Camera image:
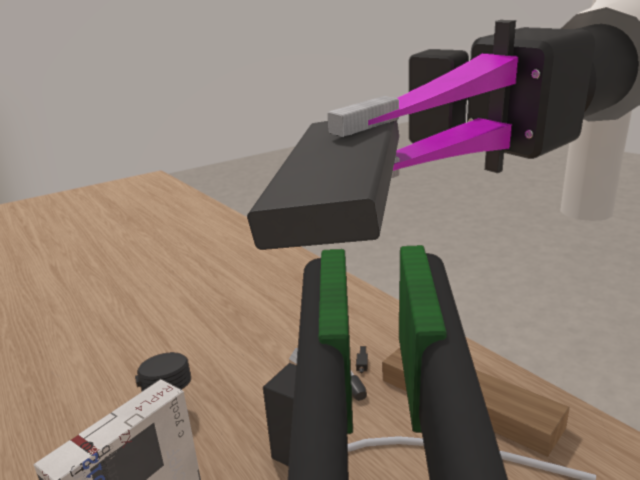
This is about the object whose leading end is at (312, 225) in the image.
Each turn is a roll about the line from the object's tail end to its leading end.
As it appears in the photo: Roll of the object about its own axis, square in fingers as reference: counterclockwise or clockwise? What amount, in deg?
counterclockwise, 7 deg
